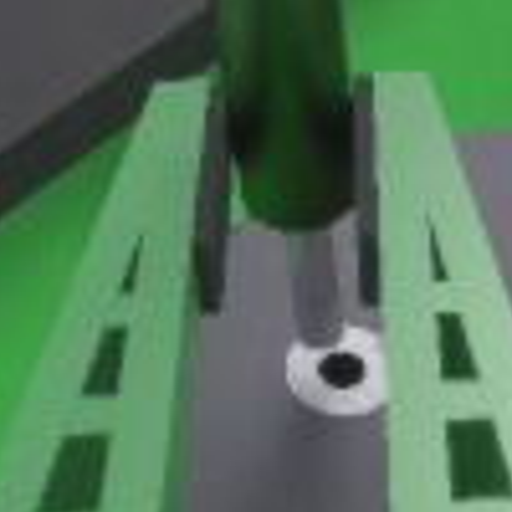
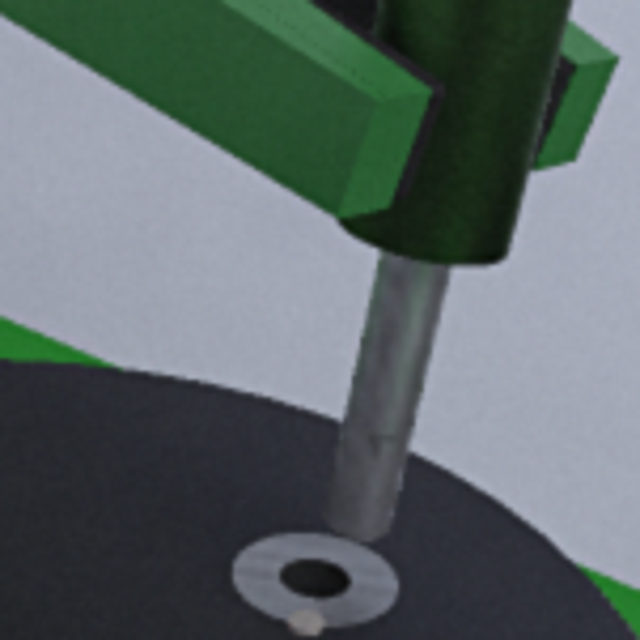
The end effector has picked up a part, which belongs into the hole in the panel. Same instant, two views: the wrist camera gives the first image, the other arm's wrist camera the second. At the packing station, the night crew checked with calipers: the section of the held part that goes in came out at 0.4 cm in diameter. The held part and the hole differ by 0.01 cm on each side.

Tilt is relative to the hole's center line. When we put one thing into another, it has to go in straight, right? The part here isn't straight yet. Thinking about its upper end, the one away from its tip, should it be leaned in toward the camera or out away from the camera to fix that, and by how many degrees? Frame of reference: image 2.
In toward the camera, 5 degrees.
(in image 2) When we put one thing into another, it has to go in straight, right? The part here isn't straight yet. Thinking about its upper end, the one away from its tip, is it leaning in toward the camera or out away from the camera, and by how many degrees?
Out away from the camera, 5 degrees.
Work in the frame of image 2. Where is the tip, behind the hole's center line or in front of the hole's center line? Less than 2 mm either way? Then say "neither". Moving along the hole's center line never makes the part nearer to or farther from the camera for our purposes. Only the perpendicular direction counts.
neither
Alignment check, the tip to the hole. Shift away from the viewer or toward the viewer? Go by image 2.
Toward
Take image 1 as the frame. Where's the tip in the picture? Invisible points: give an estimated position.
(322, 337)
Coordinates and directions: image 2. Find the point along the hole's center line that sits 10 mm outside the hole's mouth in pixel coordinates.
(333, 428)
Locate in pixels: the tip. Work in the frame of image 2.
(354, 530)
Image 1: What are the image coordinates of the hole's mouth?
(342, 369)
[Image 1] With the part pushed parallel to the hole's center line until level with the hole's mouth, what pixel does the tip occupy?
(320, 360)
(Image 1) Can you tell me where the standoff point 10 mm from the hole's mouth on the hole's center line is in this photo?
(347, 293)
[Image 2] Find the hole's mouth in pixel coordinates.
(315, 579)
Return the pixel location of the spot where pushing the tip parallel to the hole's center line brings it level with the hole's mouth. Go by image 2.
(348, 575)
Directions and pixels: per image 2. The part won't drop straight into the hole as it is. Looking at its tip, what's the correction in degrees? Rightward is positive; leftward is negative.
+5°
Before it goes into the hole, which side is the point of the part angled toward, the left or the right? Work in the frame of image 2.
It's angled toward the left.
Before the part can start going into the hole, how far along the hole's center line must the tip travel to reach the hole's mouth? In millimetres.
3 mm
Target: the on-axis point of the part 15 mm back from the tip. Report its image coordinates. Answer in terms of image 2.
(410, 286)
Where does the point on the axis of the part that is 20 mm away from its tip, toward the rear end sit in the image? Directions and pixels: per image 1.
(299, 171)
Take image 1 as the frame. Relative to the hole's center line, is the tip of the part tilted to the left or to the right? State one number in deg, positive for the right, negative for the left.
7
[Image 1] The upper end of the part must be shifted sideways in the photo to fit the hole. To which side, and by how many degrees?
Right, 7°
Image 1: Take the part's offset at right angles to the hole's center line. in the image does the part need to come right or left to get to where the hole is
right
